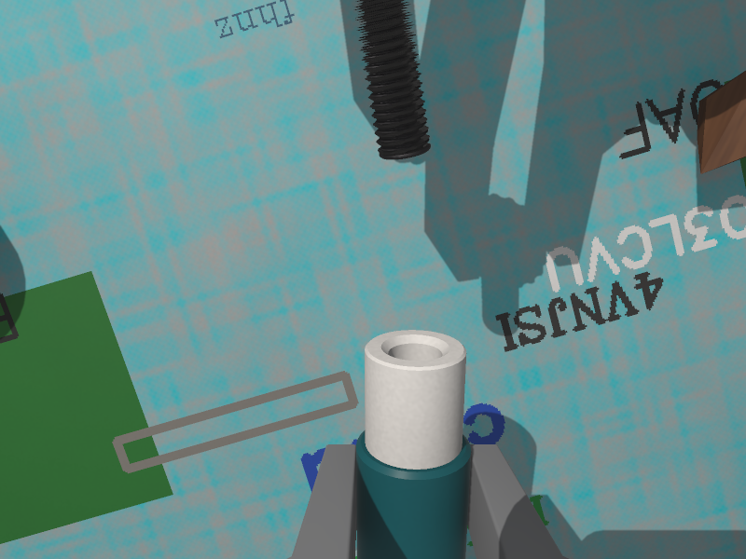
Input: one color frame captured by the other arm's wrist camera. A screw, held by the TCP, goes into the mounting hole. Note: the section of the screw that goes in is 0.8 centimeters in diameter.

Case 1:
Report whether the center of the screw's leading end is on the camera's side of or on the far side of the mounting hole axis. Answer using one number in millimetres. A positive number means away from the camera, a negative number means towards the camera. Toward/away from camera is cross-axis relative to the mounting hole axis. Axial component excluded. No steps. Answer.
1.5
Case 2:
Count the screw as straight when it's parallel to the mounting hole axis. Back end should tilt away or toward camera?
away
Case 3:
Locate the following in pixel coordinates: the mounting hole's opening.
[415, 346]
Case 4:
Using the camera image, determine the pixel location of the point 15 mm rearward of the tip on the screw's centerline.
[388, 44]
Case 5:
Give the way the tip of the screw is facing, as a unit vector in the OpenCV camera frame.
[0.18, 0.89, 0.43]
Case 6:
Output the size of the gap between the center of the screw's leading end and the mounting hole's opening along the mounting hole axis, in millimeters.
30.1 mm
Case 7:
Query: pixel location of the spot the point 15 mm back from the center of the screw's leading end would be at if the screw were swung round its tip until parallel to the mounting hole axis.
[406, 43]
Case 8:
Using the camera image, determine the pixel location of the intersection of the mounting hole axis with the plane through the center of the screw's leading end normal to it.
[419, 153]
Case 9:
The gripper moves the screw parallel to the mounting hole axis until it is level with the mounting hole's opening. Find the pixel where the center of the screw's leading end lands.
[402, 343]
